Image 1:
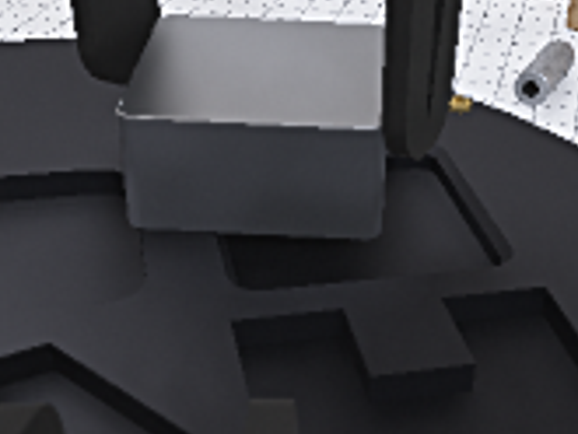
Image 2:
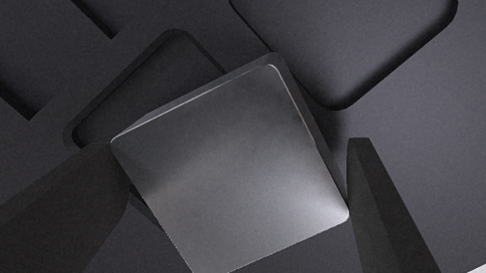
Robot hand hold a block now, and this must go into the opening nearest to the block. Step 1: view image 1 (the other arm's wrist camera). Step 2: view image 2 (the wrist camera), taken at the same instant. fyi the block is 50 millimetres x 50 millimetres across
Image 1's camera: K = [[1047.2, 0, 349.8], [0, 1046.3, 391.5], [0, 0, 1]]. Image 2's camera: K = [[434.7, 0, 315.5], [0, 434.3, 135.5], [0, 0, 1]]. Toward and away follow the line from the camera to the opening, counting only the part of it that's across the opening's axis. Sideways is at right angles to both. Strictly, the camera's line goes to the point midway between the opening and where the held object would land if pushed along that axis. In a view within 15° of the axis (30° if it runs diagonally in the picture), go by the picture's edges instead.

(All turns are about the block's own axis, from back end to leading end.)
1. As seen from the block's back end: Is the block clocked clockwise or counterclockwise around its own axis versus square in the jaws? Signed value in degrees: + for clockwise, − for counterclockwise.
-25
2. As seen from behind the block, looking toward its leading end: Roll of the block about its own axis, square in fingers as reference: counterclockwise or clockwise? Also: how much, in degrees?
counterclockwise, 25 deg
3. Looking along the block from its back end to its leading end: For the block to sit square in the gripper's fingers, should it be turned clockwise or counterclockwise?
clockwise
